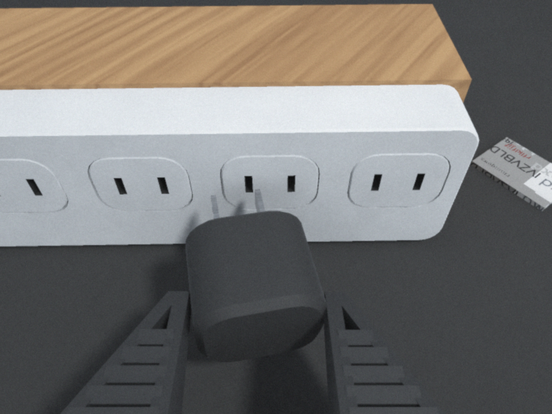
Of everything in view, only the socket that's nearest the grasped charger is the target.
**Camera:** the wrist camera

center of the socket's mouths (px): (270, 184)
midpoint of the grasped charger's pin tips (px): (235, 198)
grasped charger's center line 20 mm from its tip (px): (246, 254)
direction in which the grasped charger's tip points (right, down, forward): [-0.20, -0.74, 0.64]
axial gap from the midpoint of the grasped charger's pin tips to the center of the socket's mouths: 6 mm
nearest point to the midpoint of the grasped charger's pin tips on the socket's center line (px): (270, 197)
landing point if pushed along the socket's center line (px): (236, 184)

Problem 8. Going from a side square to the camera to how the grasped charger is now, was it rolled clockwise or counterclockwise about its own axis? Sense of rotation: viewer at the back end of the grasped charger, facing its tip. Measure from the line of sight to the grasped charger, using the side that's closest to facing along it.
clockwise

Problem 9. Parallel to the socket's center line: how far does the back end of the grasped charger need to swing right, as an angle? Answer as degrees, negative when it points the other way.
-11

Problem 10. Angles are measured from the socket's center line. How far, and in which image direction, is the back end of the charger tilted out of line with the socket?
11° to the right

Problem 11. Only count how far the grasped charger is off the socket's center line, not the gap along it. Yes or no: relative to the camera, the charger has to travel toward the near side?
Yes
